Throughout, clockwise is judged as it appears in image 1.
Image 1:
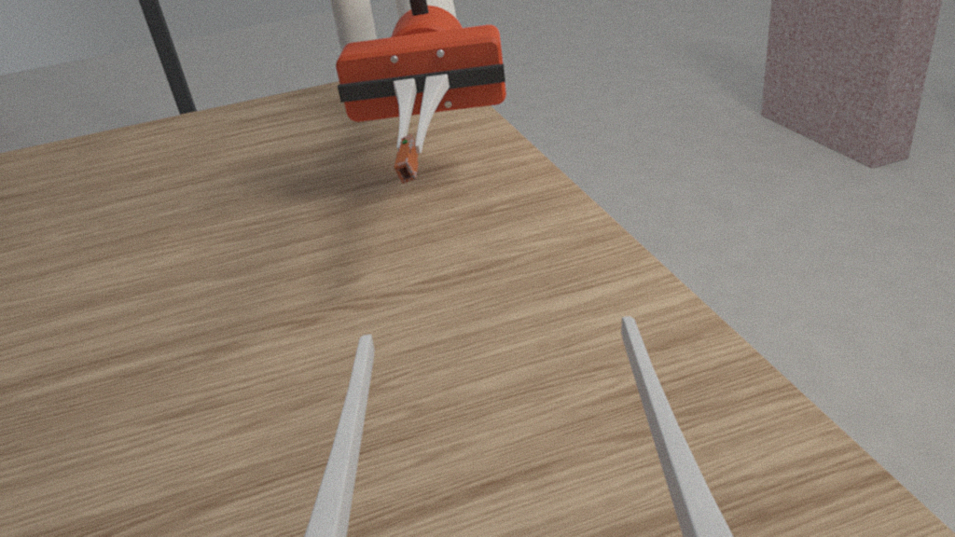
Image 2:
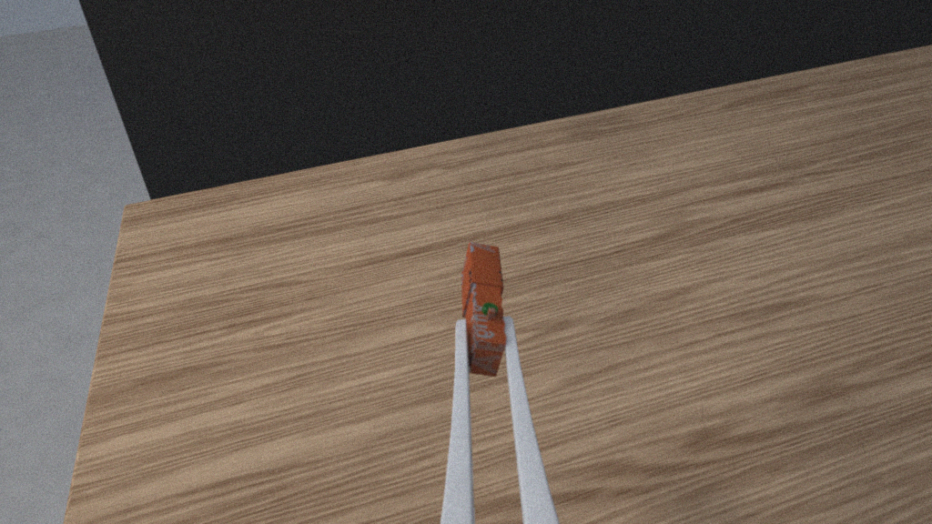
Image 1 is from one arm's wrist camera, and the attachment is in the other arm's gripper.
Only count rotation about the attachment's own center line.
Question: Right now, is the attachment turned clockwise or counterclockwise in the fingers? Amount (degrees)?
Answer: Counterclockwise, 16 degrees
